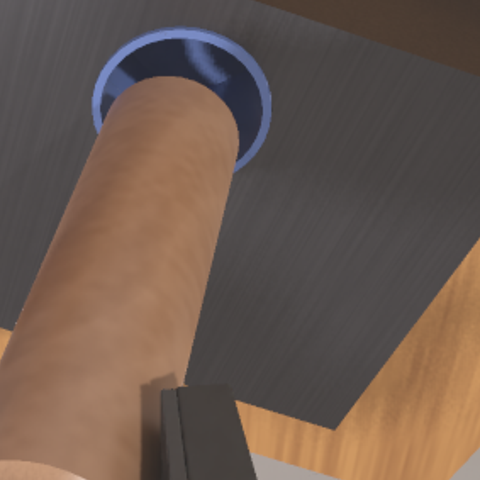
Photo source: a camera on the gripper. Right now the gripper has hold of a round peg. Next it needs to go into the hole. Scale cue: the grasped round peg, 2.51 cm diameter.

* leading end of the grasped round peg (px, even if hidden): (172, 134)
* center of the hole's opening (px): (180, 112)
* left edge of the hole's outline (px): (100, 101)
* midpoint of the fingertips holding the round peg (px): (55, 451)
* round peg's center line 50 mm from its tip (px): (117, 299)
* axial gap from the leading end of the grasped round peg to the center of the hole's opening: 0.45 cm
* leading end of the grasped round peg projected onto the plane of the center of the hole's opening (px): (174, 121)
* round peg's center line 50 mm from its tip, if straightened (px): (140, 318)
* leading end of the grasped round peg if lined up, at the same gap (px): (178, 126)
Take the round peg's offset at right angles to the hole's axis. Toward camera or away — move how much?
1.9 mm toward the camera.
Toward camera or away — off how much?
1.9 mm away from the camera.
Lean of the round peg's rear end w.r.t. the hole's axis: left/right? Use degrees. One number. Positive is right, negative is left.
-5
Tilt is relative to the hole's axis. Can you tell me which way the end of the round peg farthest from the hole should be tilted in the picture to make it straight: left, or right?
Right
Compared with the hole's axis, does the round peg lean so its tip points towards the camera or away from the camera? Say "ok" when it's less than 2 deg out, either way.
away
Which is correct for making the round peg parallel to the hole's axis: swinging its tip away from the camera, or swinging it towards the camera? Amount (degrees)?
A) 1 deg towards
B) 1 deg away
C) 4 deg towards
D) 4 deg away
C
